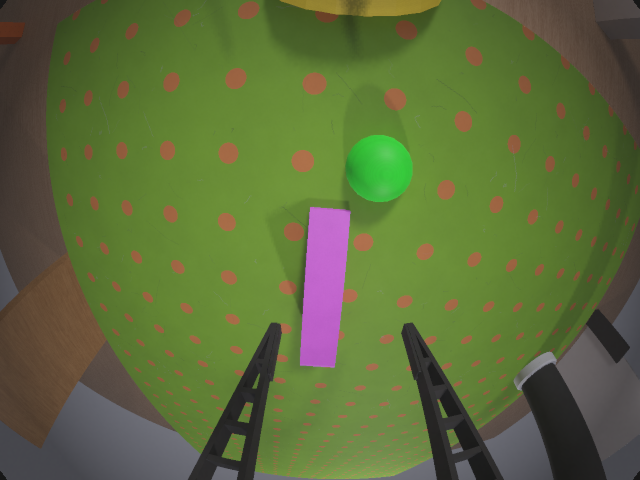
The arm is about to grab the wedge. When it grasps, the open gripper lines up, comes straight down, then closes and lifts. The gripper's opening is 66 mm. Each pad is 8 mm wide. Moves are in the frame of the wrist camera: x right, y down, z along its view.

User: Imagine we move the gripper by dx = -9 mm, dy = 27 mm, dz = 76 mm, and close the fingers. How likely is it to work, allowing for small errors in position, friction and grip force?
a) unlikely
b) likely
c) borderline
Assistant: b

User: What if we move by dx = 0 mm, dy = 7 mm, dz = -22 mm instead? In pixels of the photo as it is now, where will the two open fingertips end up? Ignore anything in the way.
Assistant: [275, 357] and [414, 355]

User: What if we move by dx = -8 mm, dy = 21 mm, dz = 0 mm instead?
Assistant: [269, 360] and [386, 362]

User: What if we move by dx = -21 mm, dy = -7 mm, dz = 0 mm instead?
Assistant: [243, 314] and [365, 318]

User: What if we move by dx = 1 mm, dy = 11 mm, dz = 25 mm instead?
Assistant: [289, 330] and [391, 330]
